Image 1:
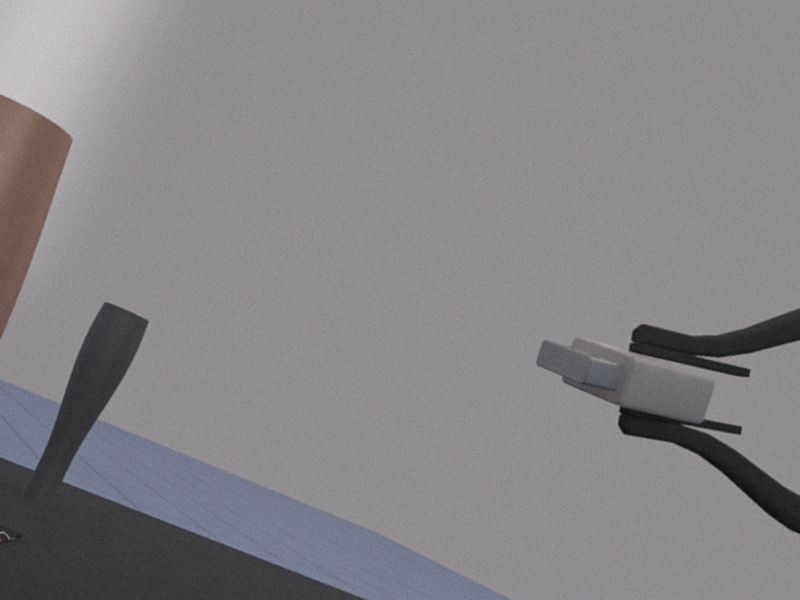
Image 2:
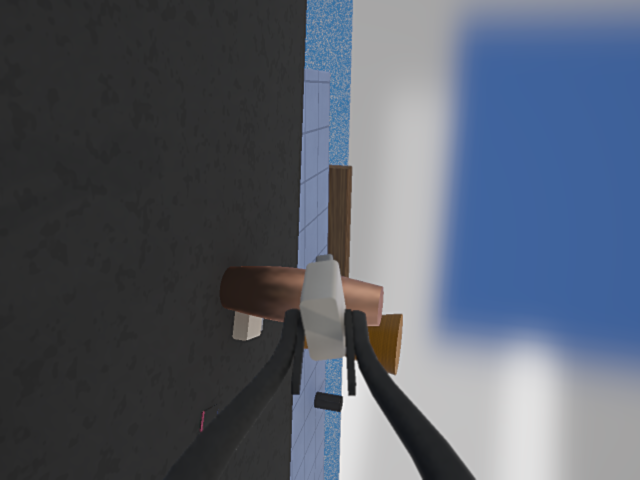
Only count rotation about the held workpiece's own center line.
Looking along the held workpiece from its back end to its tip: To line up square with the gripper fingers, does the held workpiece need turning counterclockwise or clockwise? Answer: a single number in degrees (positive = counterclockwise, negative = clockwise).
-10.2
